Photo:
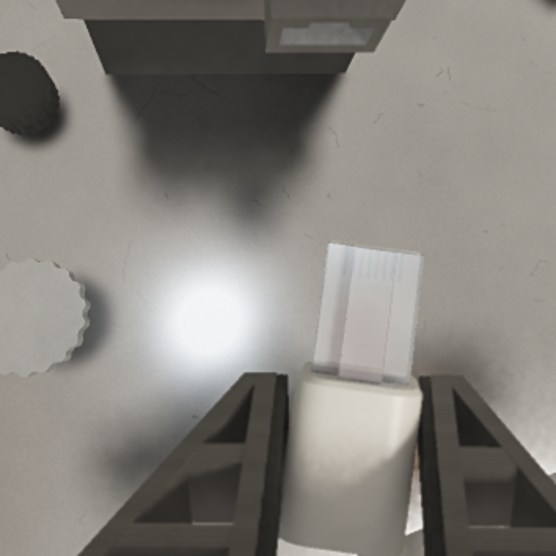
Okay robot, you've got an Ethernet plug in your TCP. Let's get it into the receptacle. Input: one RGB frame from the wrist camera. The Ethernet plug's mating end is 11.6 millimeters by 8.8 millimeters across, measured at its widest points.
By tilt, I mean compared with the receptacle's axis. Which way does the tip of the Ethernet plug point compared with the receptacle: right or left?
Right
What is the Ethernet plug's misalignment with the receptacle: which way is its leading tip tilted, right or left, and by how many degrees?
Right, 10.4 degrees
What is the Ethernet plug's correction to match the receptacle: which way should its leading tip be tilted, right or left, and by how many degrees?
Left, 10.4 degrees
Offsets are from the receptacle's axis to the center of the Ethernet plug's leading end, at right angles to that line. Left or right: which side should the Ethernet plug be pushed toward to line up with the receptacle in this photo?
left
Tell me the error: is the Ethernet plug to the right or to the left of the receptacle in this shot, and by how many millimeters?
To the right, 5 millimeters
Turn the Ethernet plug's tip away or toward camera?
away
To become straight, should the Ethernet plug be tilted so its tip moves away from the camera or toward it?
It should be tilted so its tip moves away from the camera.
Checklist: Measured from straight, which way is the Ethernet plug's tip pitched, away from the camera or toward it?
The tip is pitched 6.4° toward the camera.
